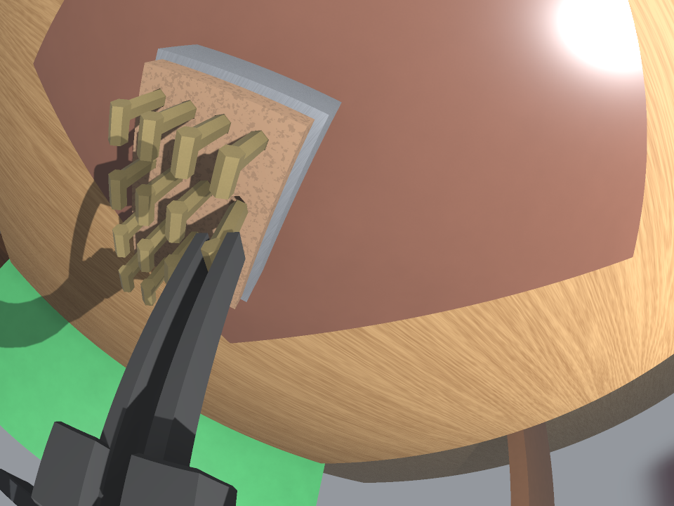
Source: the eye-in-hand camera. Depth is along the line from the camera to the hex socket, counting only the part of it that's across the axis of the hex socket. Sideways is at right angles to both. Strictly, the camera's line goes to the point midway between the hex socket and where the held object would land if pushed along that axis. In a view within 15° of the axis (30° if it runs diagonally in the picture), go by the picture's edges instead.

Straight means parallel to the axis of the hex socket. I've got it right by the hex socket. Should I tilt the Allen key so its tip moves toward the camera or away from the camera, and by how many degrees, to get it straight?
Tip toward the camera, 9°
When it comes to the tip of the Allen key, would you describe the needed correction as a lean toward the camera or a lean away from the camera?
Toward
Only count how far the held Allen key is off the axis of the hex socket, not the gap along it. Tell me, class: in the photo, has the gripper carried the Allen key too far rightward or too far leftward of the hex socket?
It has carried it too far rightward.
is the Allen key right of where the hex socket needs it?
yes
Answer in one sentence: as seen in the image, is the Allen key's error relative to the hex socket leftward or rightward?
Its error is rightward.
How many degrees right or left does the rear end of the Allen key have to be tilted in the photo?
7° left.
